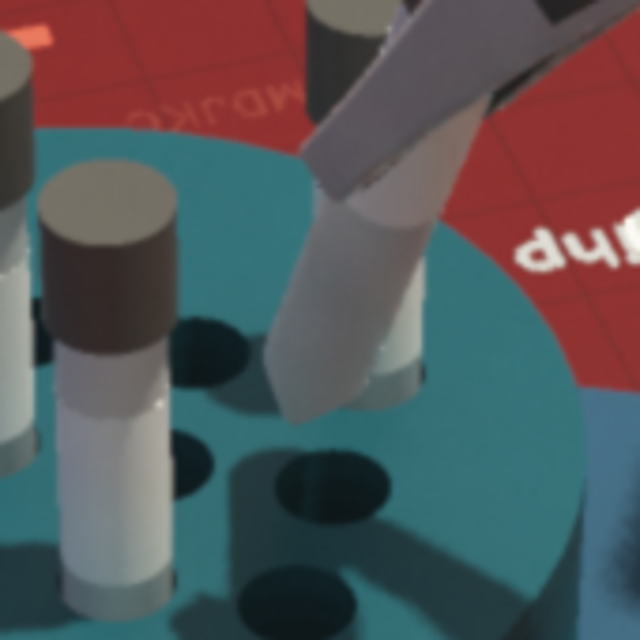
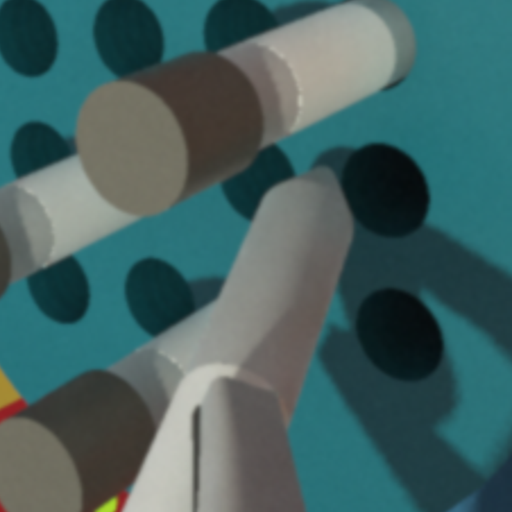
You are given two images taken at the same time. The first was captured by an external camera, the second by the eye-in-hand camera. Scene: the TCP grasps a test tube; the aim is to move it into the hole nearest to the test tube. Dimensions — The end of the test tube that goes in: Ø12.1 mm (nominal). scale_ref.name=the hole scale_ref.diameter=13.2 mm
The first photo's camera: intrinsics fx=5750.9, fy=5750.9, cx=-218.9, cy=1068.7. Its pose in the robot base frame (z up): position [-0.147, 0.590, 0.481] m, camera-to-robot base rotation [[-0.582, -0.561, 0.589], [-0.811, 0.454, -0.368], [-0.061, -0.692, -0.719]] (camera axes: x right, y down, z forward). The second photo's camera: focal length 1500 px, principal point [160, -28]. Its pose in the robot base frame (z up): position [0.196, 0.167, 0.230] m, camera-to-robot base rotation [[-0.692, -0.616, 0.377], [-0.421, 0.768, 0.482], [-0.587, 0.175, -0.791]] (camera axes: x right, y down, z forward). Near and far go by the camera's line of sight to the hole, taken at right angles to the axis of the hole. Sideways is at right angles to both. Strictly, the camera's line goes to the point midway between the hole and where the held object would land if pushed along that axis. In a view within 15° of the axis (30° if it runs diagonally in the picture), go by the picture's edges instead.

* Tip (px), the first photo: [295, 413]
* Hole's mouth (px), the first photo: [332, 487]
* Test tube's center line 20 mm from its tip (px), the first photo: [335, 316]
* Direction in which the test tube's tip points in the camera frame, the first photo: [-0.14, 0.42, 0.90]
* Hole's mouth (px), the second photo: [384, 190]
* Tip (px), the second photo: [323, 176]
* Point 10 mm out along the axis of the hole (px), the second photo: [348, 213]
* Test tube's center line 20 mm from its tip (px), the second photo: [289, 264]
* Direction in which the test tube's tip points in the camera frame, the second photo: [0.30, -0.41, 0.86]
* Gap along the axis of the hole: 6.9 mm
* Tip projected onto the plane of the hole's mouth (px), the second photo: [349, 161]
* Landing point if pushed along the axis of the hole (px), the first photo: [295, 460]

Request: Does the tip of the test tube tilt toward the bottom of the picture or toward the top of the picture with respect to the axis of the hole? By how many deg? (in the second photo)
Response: 21° up

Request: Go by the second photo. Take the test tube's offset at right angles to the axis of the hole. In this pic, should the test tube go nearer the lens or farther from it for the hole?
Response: Nearer

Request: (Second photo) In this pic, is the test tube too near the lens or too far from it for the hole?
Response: Too far

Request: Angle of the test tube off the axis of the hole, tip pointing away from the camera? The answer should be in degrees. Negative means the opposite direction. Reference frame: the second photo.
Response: +6
